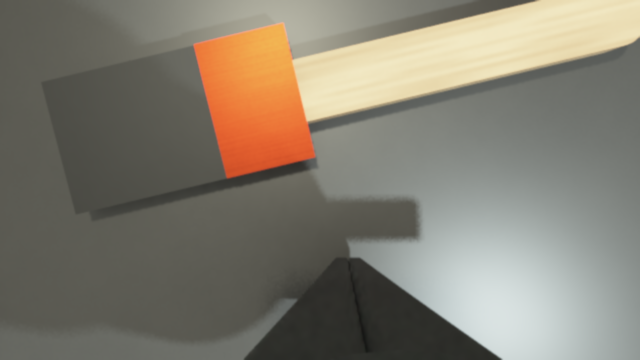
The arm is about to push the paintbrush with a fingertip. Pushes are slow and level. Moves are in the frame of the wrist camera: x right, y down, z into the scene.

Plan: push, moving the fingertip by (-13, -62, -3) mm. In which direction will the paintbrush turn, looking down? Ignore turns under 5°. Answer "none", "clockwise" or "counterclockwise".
none

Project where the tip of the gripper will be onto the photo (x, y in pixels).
(305, 78)
